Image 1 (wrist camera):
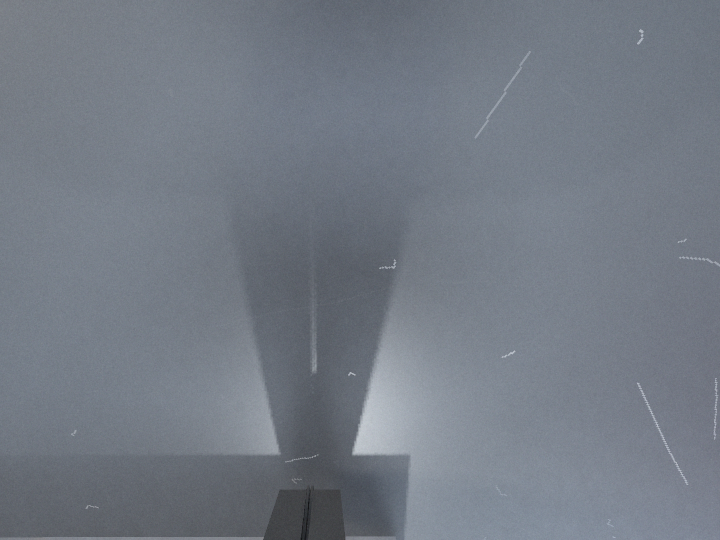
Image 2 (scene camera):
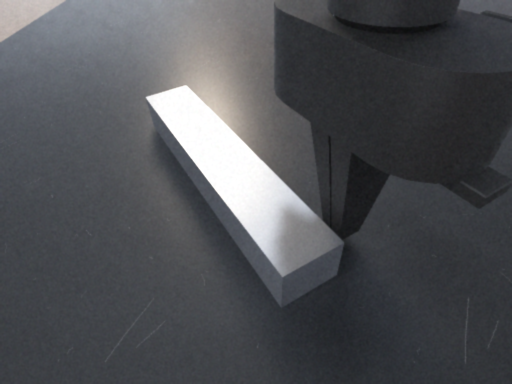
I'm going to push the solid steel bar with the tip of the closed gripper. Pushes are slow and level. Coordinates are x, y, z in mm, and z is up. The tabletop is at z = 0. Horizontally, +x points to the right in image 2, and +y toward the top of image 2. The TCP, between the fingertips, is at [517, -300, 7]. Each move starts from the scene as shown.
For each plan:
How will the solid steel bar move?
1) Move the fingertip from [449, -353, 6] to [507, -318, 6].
It slides, and turns counterclockwise by about 20° (seen from above).
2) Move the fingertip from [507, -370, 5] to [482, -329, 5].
It slides along with almost no turn.
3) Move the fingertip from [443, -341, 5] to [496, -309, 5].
It slides, and turns counterclockwise by about 20° (seen from above).
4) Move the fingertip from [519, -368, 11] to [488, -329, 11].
It slides along with almost no turn.
